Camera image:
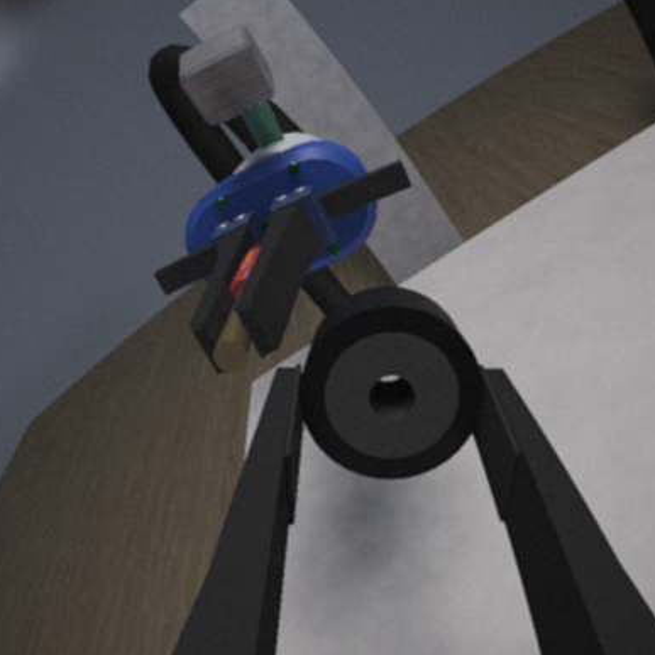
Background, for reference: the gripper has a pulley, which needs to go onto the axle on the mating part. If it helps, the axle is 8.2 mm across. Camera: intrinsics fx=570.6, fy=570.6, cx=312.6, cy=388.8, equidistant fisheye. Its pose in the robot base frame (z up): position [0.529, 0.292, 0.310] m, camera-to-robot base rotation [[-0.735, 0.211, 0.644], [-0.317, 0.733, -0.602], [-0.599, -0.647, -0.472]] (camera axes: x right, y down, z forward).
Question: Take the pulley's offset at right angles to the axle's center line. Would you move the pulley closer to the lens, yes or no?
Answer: No

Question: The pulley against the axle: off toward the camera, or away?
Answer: toward the camera

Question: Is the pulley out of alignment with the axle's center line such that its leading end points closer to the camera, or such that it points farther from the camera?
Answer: farther

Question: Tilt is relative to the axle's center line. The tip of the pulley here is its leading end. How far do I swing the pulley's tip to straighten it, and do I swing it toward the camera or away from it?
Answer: 10°, toward the camera

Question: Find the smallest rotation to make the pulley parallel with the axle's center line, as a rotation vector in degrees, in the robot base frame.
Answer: [-9, -4, -4]

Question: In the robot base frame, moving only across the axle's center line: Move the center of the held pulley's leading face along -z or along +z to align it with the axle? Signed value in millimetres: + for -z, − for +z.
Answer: -20.4

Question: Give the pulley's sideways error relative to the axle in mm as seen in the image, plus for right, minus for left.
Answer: +35.7 mm

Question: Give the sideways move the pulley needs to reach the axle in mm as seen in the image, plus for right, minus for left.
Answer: -35.7 mm

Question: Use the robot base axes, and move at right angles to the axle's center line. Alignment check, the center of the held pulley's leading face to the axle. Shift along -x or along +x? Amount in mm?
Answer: +x, 27.7 mm

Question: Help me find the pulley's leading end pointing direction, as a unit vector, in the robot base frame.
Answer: [0.47, -0.84, -0.27]

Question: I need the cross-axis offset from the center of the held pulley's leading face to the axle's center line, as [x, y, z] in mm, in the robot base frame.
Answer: [27.7, 10.5, 20.4]

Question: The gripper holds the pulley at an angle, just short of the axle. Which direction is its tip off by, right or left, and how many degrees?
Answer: Right, 3 degrees

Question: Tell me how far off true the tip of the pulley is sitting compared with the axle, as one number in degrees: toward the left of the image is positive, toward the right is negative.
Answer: -3°

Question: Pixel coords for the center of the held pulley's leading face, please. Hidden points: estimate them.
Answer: [387, 362]

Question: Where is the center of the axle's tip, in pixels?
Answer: [230, 356]

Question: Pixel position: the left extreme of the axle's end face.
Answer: [213, 355]

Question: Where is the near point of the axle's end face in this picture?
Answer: [231, 341]

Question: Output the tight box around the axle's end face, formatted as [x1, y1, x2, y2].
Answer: [213, 341, 247, 372]

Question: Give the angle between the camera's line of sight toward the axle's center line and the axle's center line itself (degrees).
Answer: 29 degrees

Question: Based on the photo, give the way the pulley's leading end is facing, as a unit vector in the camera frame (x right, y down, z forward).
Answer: [0.08, -0.34, 0.94]

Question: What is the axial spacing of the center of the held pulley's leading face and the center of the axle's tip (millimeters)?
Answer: 3.9 mm

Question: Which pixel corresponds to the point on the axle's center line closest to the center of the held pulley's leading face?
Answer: [227, 364]

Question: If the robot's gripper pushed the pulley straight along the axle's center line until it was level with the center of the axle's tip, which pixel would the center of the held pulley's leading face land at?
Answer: [386, 354]

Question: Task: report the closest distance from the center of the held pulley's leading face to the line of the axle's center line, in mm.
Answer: 36.0 mm

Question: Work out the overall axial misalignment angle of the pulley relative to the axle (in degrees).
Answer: 11 degrees
